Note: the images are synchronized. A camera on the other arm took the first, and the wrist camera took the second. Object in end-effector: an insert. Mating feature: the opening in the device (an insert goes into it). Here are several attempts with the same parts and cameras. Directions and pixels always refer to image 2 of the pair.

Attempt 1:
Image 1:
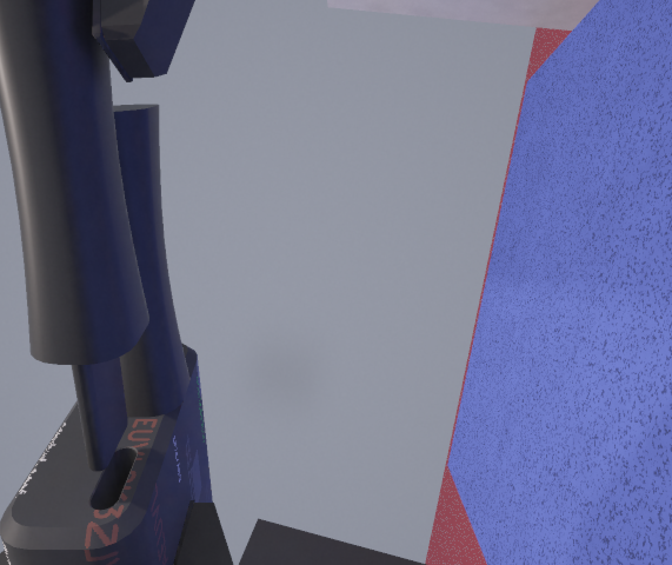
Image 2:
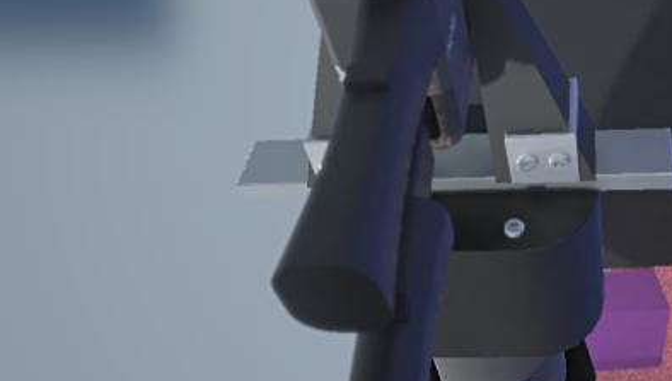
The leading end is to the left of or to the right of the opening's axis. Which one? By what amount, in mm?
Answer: 0 mm
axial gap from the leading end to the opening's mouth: 6 mm

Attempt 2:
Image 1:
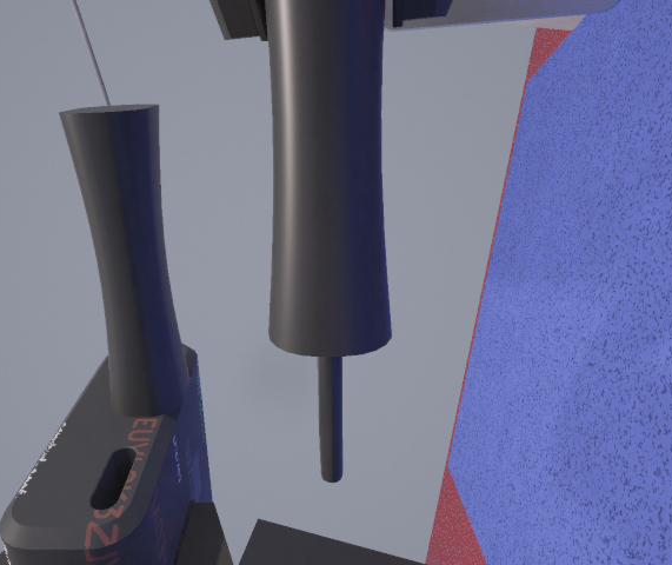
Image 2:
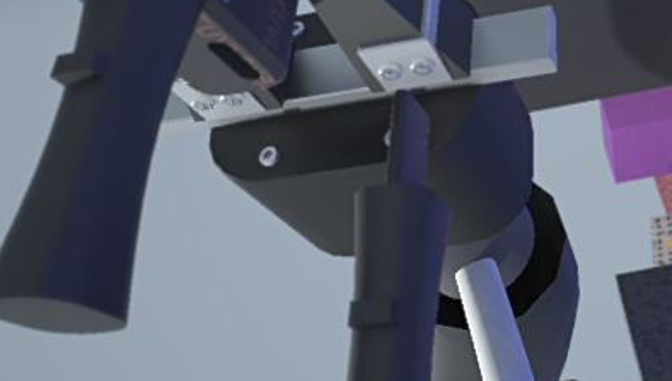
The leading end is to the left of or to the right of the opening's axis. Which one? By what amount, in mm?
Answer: 33 mm right
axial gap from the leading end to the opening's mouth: 11 mm
